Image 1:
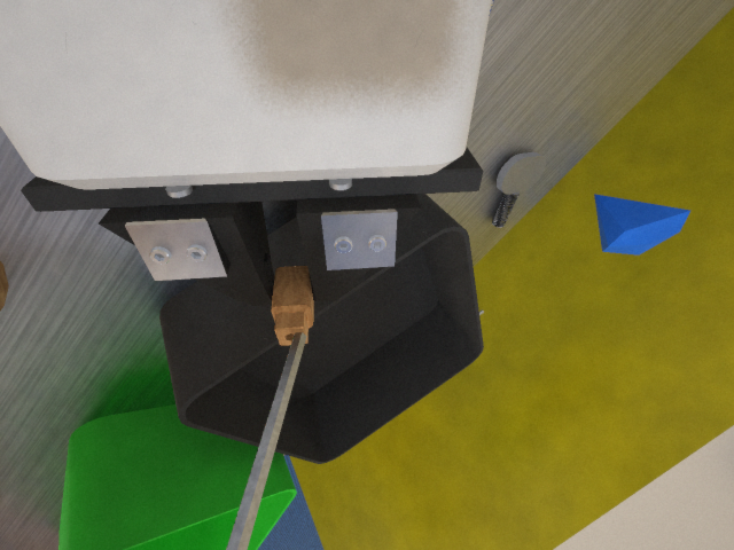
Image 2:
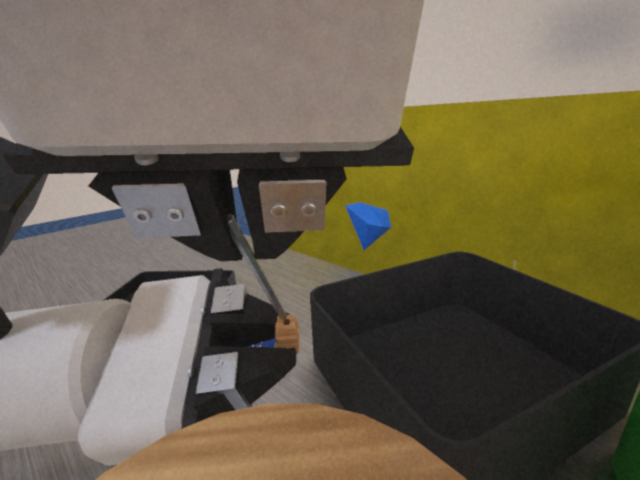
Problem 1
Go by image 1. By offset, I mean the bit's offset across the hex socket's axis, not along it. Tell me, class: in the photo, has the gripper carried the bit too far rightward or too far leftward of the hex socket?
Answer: It has carried it too far rightward.

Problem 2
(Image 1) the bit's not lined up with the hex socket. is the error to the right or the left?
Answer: to the right

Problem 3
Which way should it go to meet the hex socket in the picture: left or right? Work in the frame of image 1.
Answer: Left

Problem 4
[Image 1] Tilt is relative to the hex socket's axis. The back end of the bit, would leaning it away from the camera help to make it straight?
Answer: Yes

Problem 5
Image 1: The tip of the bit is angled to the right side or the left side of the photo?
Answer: It is angled to the right side.

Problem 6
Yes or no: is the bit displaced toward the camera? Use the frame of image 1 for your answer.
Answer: Yes

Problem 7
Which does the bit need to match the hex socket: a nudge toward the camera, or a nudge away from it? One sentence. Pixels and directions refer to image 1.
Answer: It needs a nudge away from the camera.

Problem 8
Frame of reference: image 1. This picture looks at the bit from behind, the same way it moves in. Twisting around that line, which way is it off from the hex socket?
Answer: Clockwise.

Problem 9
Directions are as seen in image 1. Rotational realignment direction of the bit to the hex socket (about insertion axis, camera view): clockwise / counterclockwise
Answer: counterclockwise

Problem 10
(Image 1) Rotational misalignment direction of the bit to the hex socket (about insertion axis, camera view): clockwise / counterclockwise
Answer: clockwise
